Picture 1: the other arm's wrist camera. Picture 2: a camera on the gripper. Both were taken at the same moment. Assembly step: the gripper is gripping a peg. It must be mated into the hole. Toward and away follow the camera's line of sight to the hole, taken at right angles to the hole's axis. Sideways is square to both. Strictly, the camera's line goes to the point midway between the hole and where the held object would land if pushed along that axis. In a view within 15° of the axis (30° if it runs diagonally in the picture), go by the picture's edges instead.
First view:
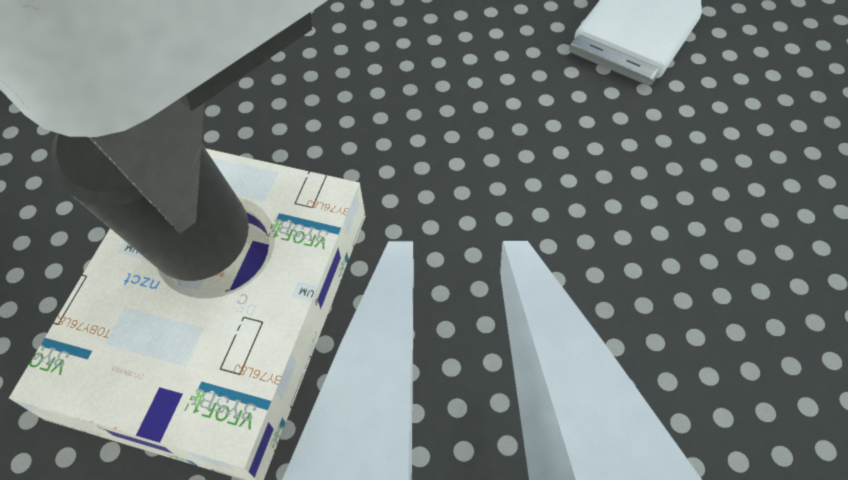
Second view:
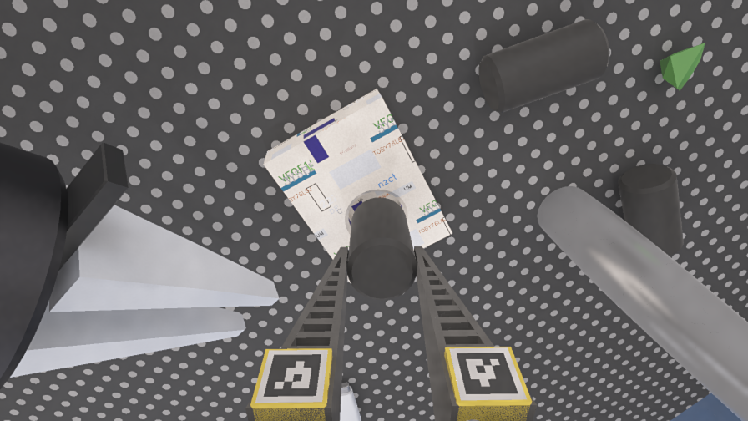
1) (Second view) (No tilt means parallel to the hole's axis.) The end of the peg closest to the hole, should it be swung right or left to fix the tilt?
It should be swung left.
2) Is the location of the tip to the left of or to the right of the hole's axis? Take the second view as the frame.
Right
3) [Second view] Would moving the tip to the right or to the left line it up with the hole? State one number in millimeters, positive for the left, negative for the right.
0.7
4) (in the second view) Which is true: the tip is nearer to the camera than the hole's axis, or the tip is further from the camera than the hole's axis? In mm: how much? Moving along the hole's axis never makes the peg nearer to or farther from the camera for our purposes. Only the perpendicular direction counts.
Nearer, 2.1 mm
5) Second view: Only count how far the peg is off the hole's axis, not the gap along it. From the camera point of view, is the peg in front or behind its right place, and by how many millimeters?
In front, 2.1 mm
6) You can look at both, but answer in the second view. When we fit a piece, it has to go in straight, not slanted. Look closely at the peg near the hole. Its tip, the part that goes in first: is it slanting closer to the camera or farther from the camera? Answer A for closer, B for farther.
B
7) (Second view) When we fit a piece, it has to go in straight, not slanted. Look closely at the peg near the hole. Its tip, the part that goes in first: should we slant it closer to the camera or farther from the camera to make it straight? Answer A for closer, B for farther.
A
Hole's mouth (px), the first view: (215, 244)
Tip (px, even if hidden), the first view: (199, 234)
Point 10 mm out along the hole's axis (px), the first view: (204, 225)
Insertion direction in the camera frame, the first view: [0.02, 0.51, 0.86]
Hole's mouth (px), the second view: (376, 218)
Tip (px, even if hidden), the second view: (379, 222)
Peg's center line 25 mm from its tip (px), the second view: (380, 243)
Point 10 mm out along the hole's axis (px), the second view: (379, 228)
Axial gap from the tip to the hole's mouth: 7.9 mm
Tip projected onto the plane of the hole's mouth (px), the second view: (377, 214)
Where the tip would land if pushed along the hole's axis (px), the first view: (208, 249)
